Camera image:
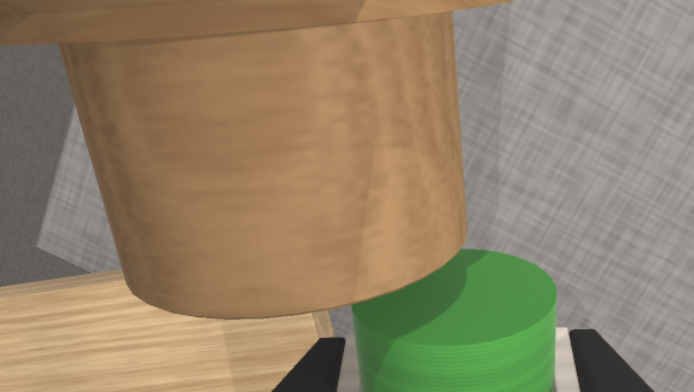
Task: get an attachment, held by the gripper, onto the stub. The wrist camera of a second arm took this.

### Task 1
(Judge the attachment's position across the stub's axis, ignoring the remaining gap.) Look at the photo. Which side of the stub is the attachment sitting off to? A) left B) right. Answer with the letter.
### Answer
A
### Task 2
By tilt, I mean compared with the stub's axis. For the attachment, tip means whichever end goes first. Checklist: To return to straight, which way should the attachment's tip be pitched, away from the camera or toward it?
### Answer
The tip should be pitched 3° away from the camera.
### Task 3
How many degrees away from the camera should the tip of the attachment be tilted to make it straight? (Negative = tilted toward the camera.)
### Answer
3°
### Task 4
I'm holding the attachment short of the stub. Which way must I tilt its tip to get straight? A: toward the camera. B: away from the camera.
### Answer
B
